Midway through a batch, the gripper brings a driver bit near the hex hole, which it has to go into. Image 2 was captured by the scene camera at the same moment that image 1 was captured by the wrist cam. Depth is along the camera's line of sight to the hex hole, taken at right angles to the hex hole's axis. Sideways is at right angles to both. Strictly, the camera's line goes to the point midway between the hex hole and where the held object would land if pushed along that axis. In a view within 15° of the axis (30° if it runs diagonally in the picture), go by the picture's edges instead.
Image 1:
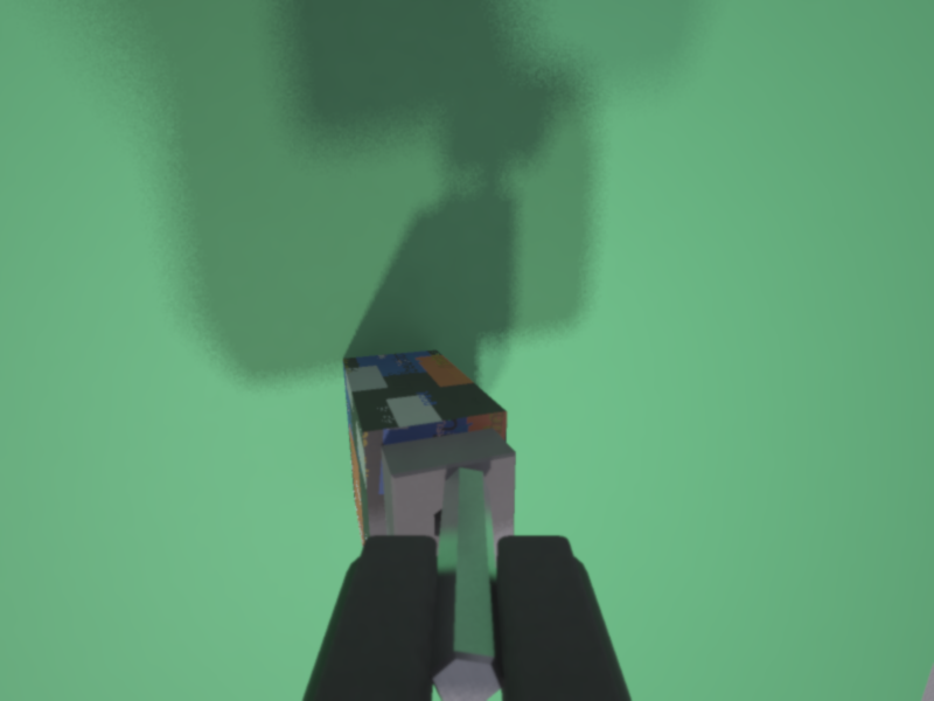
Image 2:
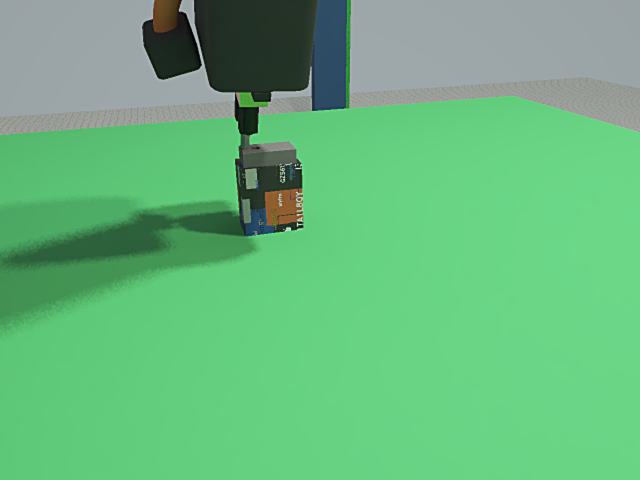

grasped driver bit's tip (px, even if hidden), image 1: (466, 485)
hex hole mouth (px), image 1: (454, 520)
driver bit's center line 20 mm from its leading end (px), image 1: (466, 583)
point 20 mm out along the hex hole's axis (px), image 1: (502, 614)
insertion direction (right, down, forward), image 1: [-0.33, -0.23, 0.91]
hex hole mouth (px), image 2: (255, 148)
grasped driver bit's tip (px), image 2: (244, 146)
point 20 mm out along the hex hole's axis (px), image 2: (253, 120)
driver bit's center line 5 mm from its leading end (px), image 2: (245, 140)
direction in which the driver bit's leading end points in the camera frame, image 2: [-0.12, 0.72, 0.69]
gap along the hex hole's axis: 1 mm
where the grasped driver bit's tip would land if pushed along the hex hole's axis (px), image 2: (245, 148)
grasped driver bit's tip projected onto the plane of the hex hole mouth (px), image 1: (464, 481)

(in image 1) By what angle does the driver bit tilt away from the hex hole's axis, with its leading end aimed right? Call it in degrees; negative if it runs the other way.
19

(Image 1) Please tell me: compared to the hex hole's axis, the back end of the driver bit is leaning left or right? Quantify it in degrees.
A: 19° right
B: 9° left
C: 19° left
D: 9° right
C

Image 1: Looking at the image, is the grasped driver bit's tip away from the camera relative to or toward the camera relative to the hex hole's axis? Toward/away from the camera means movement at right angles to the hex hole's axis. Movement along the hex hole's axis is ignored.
toward

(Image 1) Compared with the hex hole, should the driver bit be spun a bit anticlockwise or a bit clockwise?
clockwise

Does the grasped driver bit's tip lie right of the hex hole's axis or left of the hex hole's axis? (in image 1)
right

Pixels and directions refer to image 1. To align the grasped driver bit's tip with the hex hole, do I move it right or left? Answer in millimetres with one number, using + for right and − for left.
-5

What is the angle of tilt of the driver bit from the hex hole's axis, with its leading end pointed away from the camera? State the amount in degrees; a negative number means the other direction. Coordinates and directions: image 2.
19

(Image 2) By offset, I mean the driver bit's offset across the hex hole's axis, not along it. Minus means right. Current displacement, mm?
7 mm

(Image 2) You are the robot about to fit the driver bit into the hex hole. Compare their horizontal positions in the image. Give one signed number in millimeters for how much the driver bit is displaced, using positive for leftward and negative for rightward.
+7 mm
